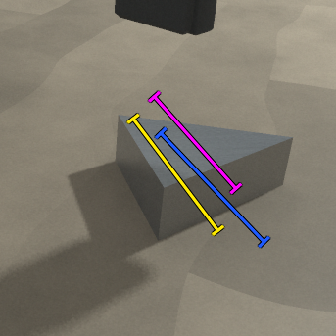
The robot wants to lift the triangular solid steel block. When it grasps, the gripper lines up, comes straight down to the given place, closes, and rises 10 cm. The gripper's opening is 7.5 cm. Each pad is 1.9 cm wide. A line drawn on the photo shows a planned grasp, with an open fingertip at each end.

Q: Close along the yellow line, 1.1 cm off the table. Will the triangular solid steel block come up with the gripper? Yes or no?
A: Yes
